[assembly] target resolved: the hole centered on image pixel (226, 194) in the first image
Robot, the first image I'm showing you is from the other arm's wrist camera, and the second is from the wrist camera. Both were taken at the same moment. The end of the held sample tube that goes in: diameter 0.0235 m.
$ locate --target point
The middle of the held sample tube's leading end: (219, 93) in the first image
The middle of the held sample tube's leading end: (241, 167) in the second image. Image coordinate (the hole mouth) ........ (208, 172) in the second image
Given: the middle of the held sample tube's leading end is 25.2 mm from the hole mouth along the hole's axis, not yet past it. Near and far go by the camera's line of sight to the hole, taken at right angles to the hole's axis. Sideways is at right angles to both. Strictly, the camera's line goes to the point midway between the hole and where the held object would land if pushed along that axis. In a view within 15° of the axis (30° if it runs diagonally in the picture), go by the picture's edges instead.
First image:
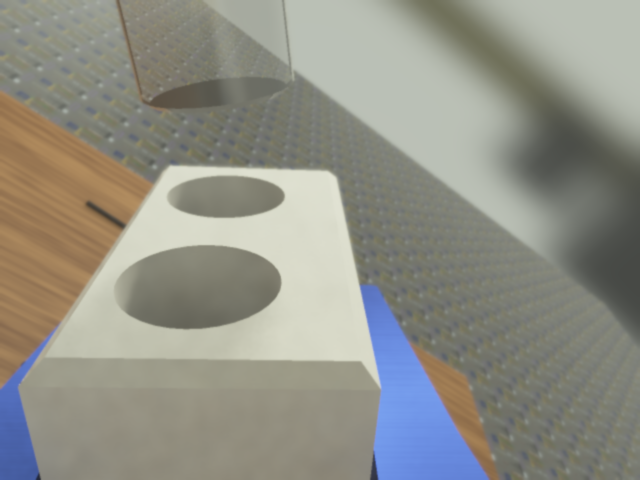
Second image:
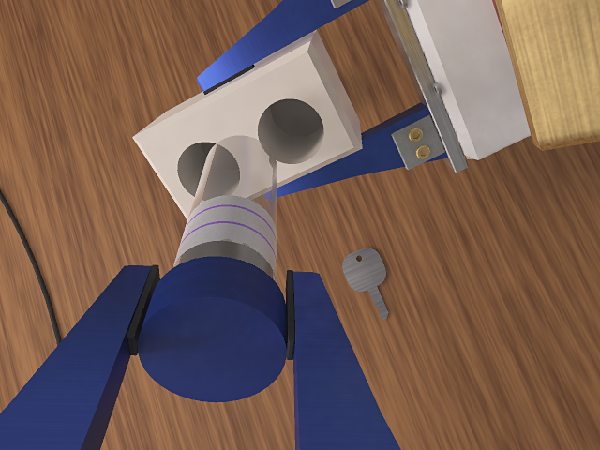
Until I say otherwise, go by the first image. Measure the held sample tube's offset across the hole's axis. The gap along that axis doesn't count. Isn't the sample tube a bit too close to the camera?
Yes
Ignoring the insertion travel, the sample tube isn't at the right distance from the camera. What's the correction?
Move it farther from the camera.
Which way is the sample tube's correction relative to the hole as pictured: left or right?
Right
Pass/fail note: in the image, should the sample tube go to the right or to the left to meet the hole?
To the right
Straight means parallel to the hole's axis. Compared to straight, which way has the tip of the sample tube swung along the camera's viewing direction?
Away from the camera
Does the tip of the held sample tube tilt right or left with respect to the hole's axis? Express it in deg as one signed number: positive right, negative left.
+8
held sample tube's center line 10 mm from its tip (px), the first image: (207, 24)
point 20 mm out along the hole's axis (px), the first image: (224, 98)
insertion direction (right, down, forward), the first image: [-0.05, 0.90, 0.44]
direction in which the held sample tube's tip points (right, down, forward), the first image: [0.09, 0.87, 0.49]
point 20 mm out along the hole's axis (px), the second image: (194, 192)
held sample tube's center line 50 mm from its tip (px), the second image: (227, 256)
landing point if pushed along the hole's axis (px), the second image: (254, 144)
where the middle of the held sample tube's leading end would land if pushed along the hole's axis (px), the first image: (223, 239)
